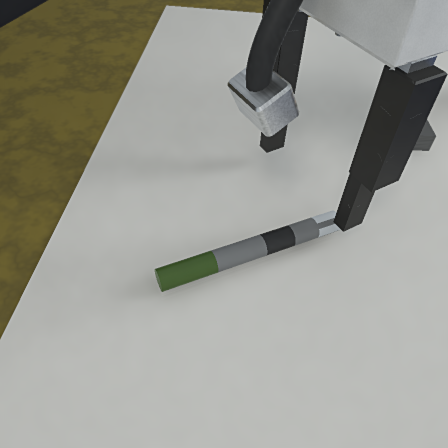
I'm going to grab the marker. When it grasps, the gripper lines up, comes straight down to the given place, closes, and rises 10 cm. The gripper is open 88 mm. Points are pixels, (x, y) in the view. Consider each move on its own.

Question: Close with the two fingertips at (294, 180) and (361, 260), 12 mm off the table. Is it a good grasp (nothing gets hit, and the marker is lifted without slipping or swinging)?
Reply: No

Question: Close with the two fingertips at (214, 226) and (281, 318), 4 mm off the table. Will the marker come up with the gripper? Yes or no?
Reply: Yes

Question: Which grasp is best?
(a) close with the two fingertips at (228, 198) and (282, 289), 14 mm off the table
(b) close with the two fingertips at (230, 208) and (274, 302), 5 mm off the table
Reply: (b)
